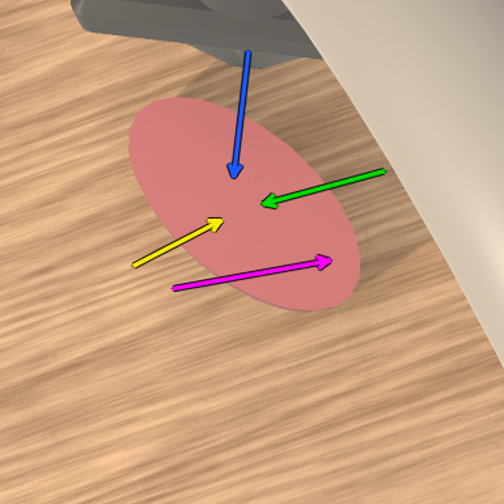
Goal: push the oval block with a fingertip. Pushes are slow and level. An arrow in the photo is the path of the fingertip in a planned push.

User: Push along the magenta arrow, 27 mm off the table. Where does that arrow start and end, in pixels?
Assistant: From (174, 288) to (329, 260)

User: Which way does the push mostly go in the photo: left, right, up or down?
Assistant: right

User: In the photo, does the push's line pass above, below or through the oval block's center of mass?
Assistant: Below it

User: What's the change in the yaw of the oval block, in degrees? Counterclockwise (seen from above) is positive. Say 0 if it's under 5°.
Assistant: 33
